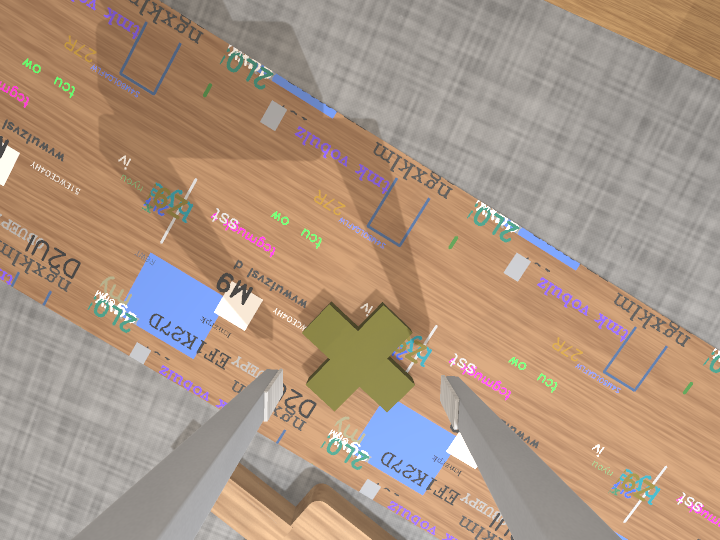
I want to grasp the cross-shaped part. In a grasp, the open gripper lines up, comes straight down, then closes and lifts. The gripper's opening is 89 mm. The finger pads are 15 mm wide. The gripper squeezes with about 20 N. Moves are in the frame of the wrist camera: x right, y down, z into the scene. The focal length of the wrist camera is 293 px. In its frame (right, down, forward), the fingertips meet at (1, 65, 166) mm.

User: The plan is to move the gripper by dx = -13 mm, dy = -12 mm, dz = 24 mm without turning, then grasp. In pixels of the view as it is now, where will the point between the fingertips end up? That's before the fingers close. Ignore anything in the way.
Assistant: (341, 351)

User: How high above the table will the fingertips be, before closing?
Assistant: 3 mm

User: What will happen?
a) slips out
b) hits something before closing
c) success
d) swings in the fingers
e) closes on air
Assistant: c

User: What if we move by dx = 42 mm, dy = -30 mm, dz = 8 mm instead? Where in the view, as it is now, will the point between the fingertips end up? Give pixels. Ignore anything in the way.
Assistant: (431, 328)

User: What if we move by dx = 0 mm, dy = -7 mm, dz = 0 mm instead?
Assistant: (361, 371)
